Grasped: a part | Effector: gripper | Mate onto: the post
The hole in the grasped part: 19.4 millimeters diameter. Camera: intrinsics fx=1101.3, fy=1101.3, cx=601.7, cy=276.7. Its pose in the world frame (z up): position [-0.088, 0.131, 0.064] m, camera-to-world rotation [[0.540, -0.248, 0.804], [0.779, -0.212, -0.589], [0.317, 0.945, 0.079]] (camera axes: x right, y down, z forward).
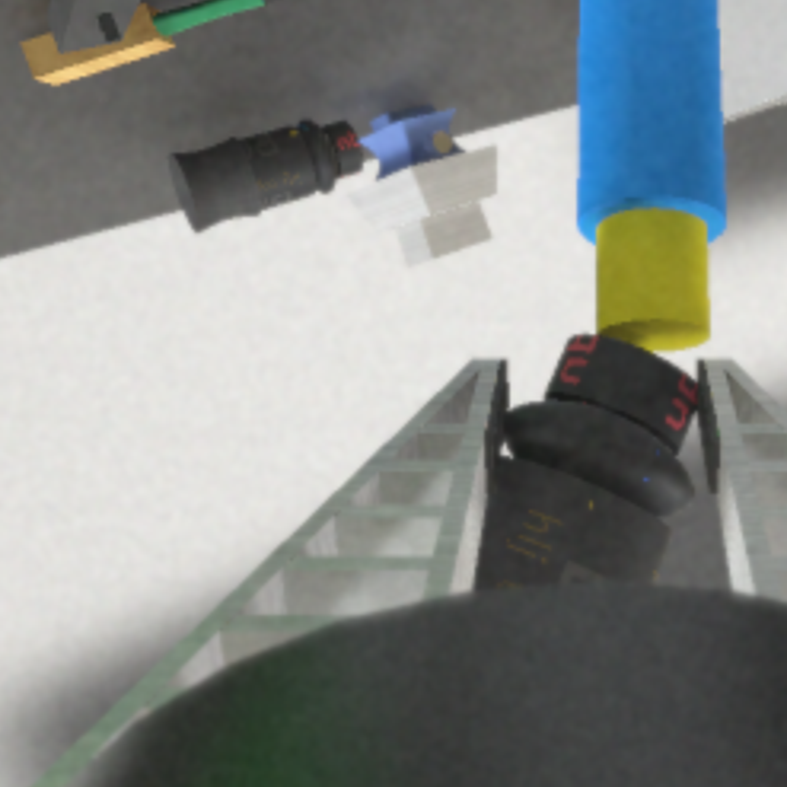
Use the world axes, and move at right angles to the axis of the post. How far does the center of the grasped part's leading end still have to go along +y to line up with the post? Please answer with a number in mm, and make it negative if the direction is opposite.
2.4
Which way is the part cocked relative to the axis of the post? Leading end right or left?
right
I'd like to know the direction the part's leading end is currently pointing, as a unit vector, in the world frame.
[0.69, 0.28, -0.67]
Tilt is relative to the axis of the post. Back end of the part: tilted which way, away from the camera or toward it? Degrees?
Toward the camera, 2°
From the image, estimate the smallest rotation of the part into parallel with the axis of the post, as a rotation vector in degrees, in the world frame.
[-14, 15, -8]
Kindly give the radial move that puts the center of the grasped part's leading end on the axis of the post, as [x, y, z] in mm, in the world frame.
[1.5, 2.4, 0.9]
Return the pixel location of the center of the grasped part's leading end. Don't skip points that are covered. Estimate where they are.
x=634, y=366
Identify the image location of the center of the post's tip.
x=653, y=336
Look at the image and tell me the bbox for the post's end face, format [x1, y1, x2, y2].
[595, 319, 710, 352]
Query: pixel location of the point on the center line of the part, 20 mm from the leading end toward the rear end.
x=585, y=486
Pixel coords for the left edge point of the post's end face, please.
x=595, y=337
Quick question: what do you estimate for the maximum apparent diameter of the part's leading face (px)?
145 px
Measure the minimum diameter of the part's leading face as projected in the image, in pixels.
40 px
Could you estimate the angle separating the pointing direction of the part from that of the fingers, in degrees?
51°
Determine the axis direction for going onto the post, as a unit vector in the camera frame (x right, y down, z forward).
[0.00, -0.94, 0.34]
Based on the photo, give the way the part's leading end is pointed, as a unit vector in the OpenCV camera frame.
[0.38, -0.86, 0.34]
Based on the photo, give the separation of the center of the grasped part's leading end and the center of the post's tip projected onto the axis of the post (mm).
4.8 mm
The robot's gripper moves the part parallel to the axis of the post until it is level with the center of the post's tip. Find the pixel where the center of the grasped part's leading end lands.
x=634, y=337
